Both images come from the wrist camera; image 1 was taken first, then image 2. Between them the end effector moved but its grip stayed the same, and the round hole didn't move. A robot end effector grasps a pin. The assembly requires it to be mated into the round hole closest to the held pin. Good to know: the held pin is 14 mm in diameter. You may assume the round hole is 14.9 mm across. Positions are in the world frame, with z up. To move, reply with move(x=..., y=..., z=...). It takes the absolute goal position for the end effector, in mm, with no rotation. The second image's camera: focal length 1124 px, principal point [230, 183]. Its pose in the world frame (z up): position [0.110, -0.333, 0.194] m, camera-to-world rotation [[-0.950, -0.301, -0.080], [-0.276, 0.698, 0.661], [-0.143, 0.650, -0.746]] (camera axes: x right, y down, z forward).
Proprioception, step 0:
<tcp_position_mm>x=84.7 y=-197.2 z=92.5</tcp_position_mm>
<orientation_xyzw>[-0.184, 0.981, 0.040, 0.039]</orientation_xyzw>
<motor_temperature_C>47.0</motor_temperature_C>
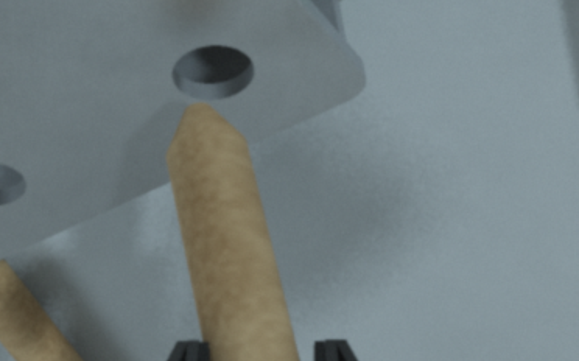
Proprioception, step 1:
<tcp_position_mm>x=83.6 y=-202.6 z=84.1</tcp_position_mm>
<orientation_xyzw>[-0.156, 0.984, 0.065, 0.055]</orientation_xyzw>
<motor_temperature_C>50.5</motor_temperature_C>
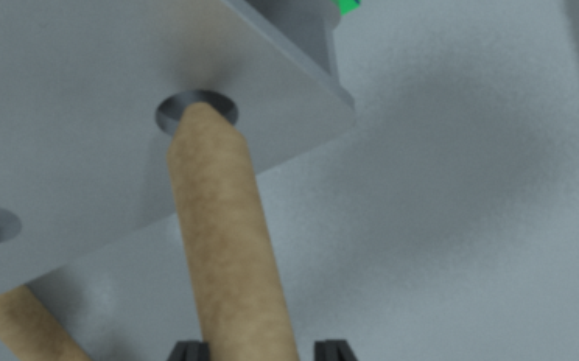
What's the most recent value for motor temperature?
50.5 C

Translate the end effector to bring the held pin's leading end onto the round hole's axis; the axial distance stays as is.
move(x=82.8, y=-199.0, z=83.1)

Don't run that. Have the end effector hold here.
move(x=83.6, y=-202.6, z=84.1)
